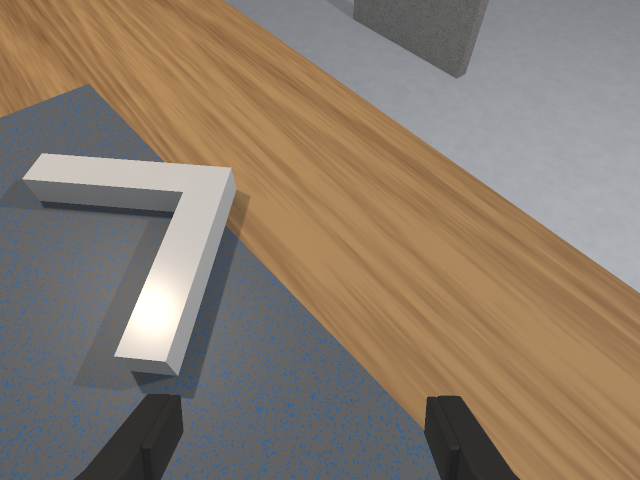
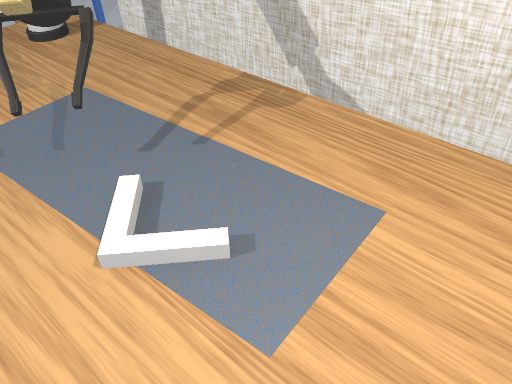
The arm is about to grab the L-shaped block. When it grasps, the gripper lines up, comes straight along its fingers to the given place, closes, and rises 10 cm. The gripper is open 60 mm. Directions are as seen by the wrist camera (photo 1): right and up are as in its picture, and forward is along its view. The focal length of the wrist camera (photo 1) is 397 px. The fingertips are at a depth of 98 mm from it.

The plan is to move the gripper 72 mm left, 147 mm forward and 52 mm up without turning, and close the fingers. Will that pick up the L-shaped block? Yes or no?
Yes
